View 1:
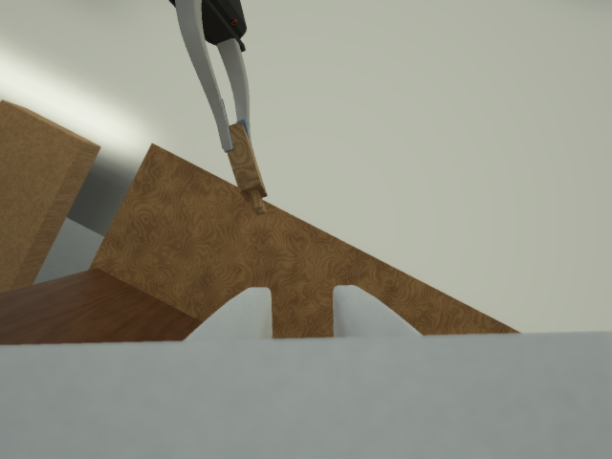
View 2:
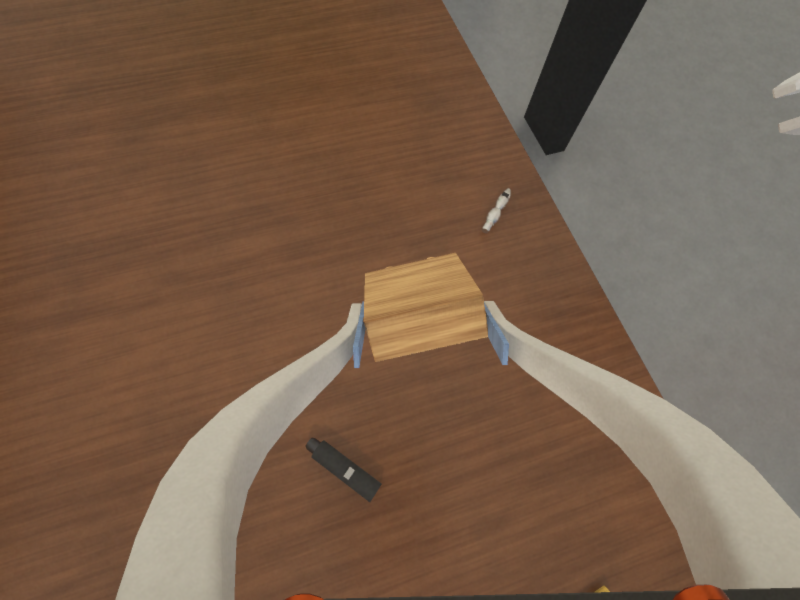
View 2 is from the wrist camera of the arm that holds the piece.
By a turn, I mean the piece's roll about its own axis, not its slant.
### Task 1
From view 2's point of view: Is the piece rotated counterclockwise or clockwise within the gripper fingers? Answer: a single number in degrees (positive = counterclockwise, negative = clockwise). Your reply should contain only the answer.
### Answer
+11
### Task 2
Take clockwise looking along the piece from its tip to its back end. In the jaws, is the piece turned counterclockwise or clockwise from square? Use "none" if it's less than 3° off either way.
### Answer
Clockwise
